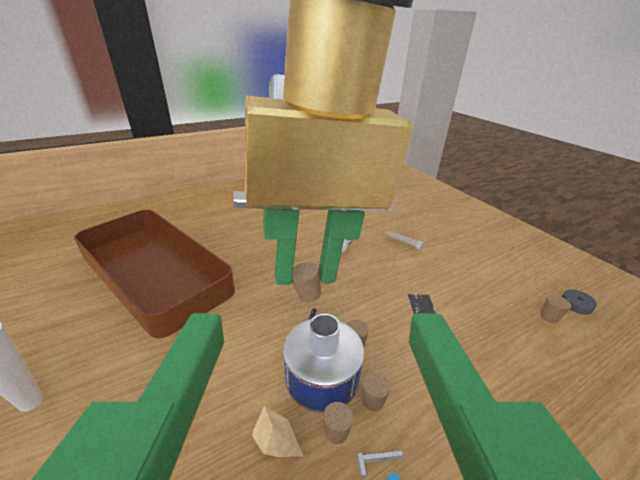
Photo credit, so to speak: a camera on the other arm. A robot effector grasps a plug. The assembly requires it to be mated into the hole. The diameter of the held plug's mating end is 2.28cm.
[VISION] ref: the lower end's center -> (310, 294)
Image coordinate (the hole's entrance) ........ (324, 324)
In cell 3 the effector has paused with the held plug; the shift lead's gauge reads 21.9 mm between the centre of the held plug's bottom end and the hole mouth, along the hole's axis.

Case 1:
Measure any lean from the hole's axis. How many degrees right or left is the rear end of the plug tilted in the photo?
12° left.
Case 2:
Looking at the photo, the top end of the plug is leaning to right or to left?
left
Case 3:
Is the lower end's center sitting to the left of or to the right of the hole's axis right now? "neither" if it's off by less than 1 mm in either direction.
Left
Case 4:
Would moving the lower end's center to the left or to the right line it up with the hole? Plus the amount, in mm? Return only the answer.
Right, 13.9 mm
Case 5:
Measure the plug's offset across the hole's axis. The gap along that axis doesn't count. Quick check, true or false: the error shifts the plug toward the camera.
False
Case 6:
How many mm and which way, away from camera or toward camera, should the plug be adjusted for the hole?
14.6 mm toward the camera.
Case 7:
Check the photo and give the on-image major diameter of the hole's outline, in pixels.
27 px
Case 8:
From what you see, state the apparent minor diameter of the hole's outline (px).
21 px
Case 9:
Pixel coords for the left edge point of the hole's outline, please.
(311, 324)
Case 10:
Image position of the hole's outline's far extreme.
(325, 314)
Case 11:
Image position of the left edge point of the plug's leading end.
(299, 295)
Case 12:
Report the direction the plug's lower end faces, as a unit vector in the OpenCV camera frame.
[0.19, 0.80, 0.57]
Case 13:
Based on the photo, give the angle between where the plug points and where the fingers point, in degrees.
18°
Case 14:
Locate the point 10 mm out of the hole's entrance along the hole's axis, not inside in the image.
(325, 316)
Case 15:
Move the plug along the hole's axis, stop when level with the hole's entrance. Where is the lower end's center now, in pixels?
(309, 311)
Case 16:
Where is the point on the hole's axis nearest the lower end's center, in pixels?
(326, 307)
